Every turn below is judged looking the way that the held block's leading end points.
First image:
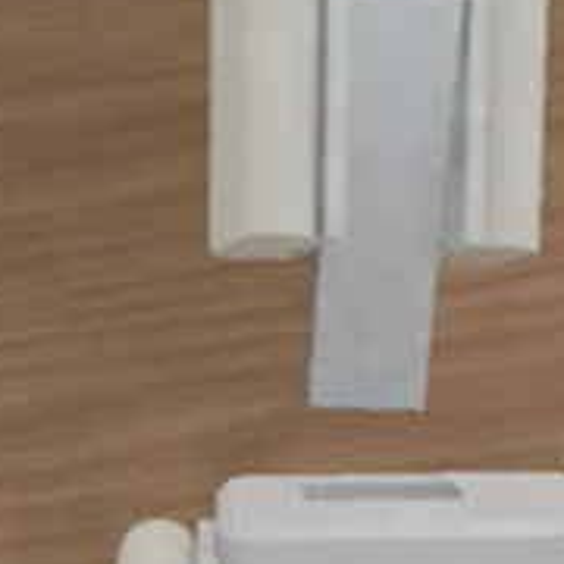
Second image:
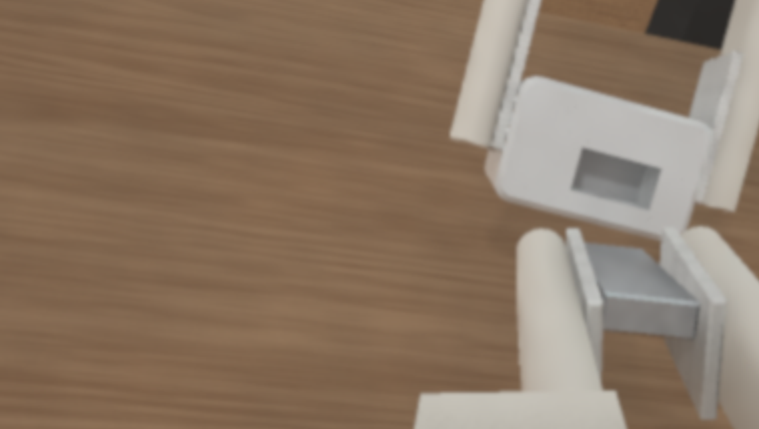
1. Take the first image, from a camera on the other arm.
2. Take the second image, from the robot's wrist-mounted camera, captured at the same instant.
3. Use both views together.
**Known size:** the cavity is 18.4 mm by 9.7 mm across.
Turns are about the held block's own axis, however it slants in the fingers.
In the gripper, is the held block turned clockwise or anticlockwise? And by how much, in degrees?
clockwise, 7 degrees
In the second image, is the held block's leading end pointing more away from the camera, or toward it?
away
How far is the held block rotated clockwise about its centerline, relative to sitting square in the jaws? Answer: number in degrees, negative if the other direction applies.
7
